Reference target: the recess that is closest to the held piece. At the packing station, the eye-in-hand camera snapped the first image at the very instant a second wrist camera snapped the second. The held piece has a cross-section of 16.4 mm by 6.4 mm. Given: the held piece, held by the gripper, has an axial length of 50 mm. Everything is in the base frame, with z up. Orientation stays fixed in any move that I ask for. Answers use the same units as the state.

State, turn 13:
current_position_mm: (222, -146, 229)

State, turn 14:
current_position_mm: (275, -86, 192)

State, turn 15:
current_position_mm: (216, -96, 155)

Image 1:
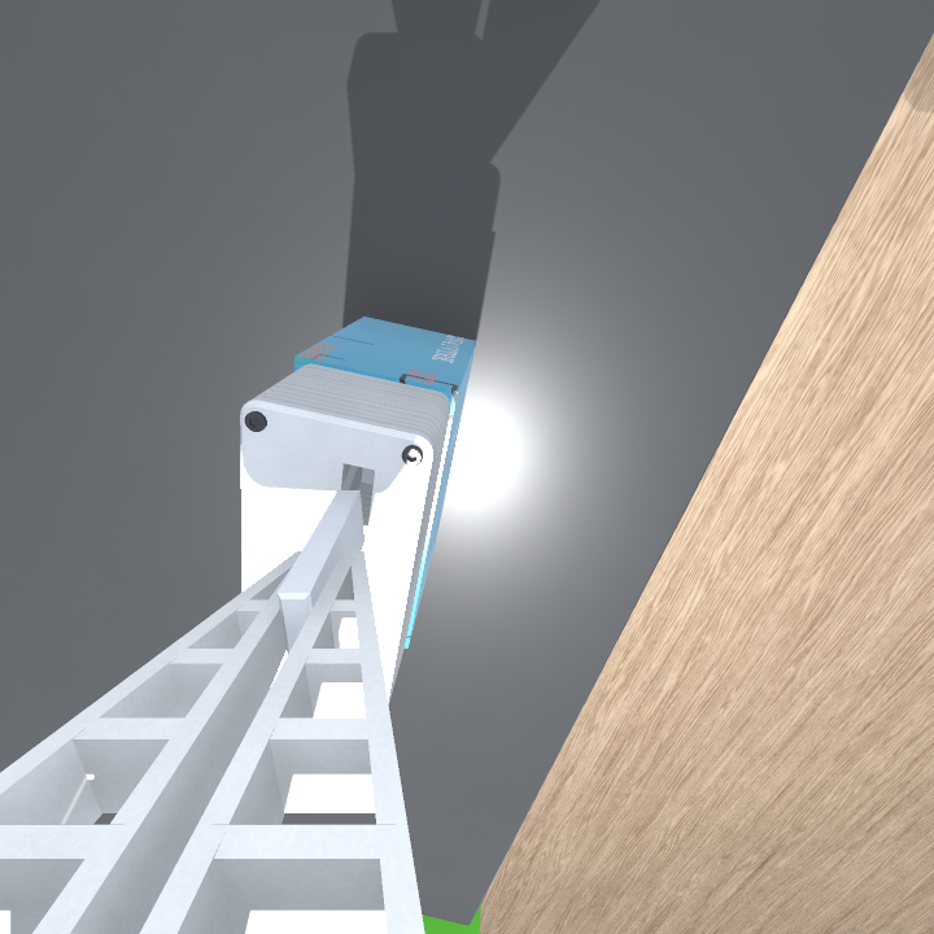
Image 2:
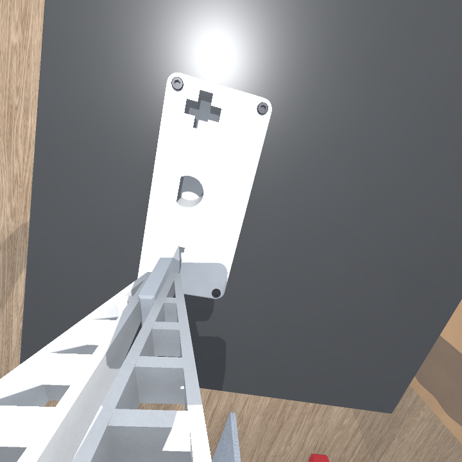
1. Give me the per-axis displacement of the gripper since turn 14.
(-59, -10, -37)
